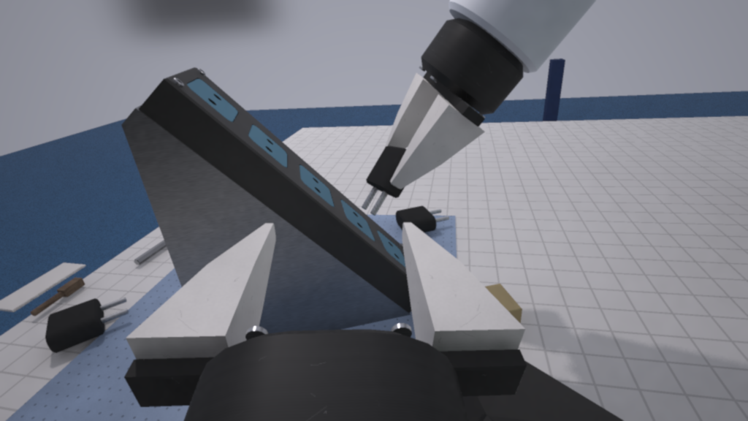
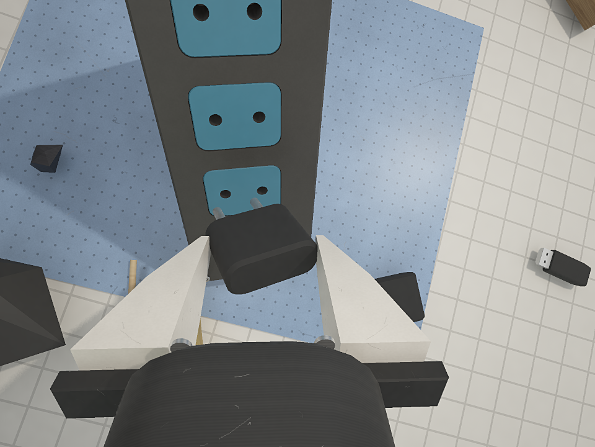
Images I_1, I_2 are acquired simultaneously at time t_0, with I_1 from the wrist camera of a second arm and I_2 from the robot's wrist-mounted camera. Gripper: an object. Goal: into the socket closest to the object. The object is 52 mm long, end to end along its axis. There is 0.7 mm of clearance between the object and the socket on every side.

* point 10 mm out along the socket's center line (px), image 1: [366, 210]
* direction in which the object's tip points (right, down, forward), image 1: [-0.51, 0.86, 0.00]
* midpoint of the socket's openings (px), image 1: [357, 219]
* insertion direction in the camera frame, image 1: [-0.71, 0.69, 0.16]
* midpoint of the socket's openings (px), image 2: [244, 192]

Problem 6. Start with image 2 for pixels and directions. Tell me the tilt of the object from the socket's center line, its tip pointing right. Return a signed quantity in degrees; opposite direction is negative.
-14

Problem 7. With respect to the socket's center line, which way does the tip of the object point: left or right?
left
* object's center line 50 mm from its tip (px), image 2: [274, 267]

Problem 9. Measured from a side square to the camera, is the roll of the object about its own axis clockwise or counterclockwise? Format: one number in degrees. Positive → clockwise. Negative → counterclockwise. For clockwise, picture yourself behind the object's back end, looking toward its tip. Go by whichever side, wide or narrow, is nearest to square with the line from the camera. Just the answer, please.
20
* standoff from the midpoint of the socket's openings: 11.0 mm
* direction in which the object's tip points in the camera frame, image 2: [-0.43, -0.52, 0.74]
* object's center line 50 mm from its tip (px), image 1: [402, 153]

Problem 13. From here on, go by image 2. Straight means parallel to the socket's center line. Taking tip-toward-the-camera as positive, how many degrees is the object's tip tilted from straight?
-10 degrees

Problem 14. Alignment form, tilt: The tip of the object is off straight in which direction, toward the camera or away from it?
The tip is off straight by 10° away from the camera.
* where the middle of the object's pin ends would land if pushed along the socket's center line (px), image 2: [233, 191]
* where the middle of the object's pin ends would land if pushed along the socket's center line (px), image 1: [357, 221]
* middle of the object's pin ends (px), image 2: [235, 205]
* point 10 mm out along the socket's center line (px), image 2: [245, 205]
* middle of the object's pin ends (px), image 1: [367, 211]

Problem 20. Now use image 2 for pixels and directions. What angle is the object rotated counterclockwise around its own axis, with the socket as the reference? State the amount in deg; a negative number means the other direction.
0

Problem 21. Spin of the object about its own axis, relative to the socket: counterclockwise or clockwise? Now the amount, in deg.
0°

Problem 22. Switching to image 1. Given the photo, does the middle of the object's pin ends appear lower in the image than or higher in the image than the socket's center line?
lower
